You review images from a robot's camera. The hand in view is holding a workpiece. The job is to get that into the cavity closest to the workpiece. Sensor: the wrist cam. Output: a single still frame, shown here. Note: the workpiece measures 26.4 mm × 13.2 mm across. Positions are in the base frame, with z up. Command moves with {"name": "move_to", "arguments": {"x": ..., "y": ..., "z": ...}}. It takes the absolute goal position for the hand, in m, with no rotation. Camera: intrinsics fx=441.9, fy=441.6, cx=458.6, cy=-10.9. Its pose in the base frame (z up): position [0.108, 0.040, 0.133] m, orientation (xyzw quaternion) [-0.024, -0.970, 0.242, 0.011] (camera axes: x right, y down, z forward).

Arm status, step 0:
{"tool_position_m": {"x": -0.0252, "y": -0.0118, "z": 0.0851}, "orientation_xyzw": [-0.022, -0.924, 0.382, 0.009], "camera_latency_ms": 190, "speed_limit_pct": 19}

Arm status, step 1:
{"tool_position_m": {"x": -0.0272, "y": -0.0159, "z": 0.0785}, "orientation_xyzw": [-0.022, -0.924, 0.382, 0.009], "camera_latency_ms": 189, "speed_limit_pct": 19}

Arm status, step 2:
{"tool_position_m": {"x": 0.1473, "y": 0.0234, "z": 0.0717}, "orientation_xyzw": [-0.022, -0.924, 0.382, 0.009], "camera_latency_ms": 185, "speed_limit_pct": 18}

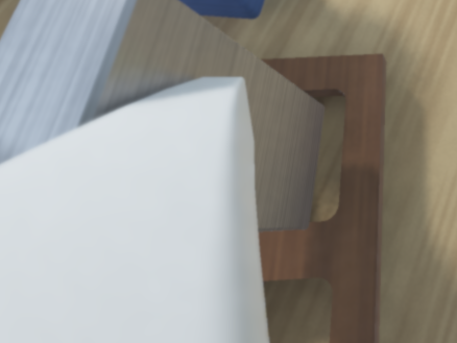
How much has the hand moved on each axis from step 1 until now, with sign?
{"x": 0.1745, "y": 0.0393, "z": -0.0068}
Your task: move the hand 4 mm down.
{"name": "move_to", "arguments": {"x": 0.1473, "y": 0.0234, "z": 0.0677}}
